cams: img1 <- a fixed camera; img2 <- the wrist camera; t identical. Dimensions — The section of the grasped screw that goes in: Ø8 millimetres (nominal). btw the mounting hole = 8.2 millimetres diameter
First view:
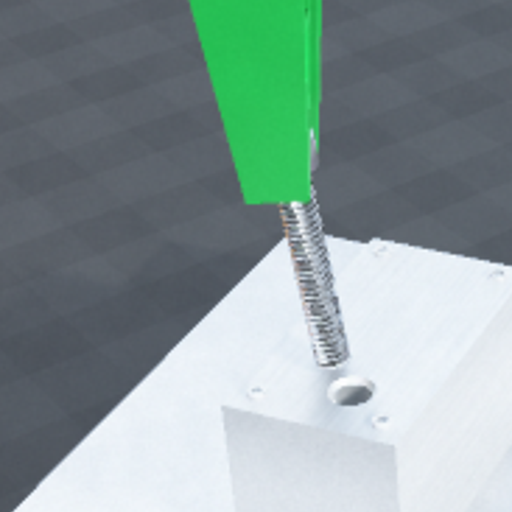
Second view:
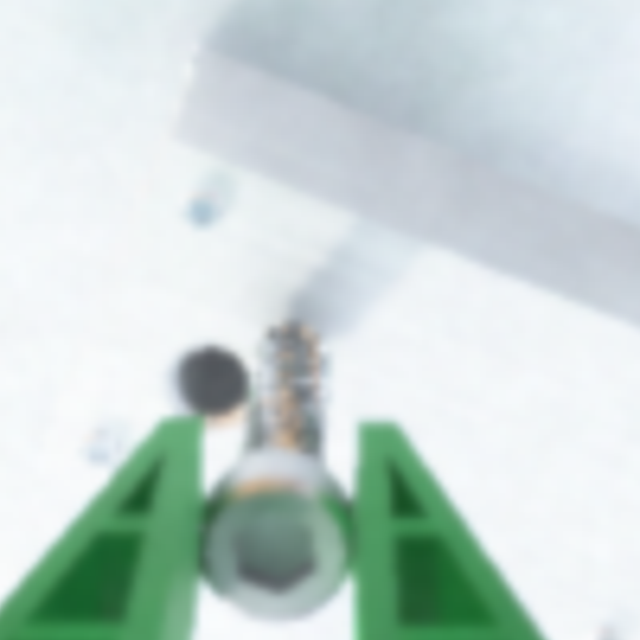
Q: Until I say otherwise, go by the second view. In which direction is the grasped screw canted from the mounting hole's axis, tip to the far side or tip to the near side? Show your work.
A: Tip at (290, 356)
50 mm back along its center line: (277, 528)
If it were straight, that would be at (276, 588)
The difference has a component of 58.4 px to the near side
At about 11.05 px/mm, that's 58.4 / 11.05 = 5.3 mm
Its tail end leans asin(5.3 / 50) = 6° that way, so its tip points to the far side
Final answer: Far side

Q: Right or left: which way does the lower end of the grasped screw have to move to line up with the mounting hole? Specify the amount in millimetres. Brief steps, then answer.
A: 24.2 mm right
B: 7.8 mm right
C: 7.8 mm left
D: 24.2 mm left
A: Tip at (290, 356), mounting hole at (212, 386)
Gap along the axis ≈ 2.3 mm
Pushed straight in, it lands at (291, 348)
Its miss has a component of 74.1 px right
Scale that way ≈ 9.49 px/mm
Offset = 74.1 / 9.49 = 7.8 mm
Final answer: C

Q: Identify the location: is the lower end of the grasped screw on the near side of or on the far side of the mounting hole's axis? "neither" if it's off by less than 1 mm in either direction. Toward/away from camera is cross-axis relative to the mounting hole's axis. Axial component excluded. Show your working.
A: The second view: tip at (290, 356), mounting hole at (212, 386)
The first view: tip at (333, 360), mounting hole at (351, 391)
Let g be the gap along the axis, d the offset away from the second view's camera, and s the offset to the right in the second view
s ≈ 7.8 mm
In the second view it looks -4.2 mm out along the axis: 0.39 g + 0.92 d - 0.04 s = -4.2
In the first view it looks 7.0 mm out along the axis: 0.81 g - 0.13 d + 0.57 s = 7.0
Solving: g = 2.3 mm, d = -5.2 mm
Final answer: Near side

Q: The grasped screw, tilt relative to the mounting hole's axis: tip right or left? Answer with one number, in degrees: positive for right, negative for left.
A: 1
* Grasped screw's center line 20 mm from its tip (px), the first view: (315, 282)
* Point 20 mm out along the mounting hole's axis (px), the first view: (344, 312)
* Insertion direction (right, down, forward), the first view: [-0.02, 0.84, 0.54]
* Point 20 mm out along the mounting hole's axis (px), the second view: (200, 467)
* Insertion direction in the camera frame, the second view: [-0.02, -0.33, 0.94]
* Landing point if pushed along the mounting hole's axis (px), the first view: (334, 368)

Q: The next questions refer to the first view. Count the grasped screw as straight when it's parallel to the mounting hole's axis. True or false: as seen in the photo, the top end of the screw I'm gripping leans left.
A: True

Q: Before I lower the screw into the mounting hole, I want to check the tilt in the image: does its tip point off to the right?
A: Yes

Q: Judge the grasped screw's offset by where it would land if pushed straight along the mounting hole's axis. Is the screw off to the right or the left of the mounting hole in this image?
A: The left
